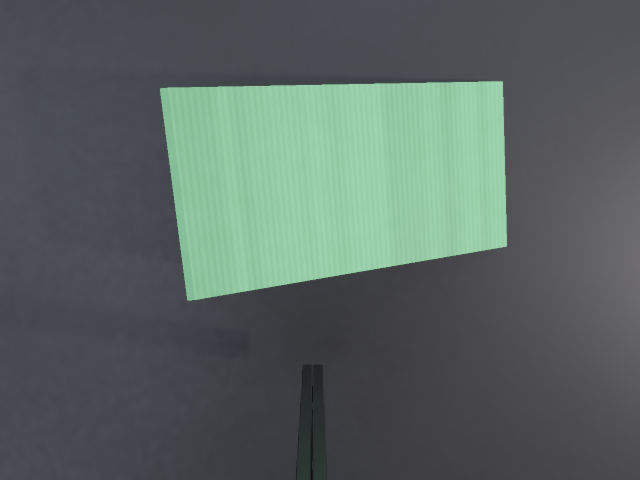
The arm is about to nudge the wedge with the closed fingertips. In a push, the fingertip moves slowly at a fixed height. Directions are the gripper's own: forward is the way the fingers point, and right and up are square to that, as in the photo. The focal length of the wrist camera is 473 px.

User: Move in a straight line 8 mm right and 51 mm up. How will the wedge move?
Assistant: It slides, and turns counterclockwise by about 10° (seen from above).

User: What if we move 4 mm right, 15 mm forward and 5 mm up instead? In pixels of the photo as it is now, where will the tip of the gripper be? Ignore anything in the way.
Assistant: (323, 346)
